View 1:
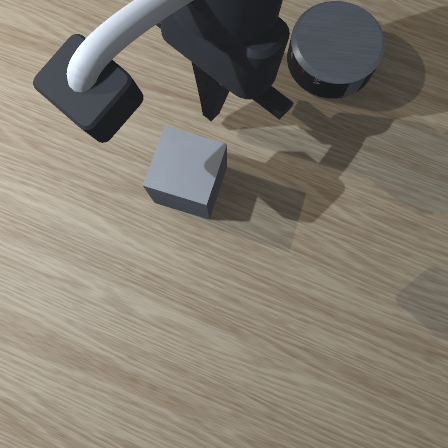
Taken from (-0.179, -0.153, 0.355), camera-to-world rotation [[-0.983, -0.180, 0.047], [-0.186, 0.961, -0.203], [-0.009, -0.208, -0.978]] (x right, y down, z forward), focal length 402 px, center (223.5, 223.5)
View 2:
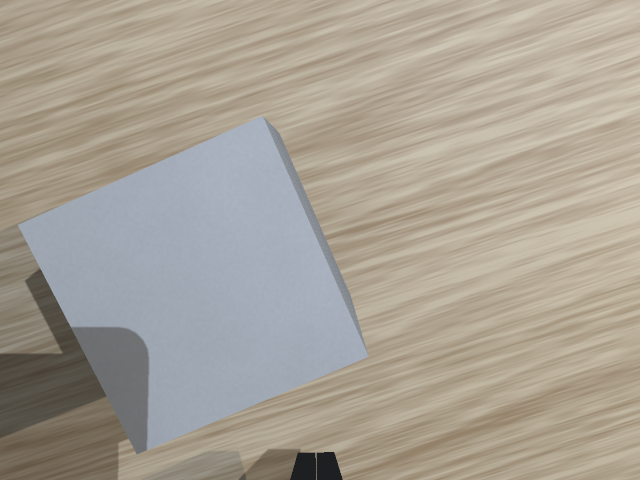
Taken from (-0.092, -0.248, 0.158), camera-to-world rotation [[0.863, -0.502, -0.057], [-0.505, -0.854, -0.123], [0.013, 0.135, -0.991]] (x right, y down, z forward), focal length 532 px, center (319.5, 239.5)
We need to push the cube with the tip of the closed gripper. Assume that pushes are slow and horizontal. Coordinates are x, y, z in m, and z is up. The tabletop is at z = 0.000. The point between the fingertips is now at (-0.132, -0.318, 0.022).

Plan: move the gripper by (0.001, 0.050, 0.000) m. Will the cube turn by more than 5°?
Yes

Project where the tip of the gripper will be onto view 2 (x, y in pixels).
(221, 312)
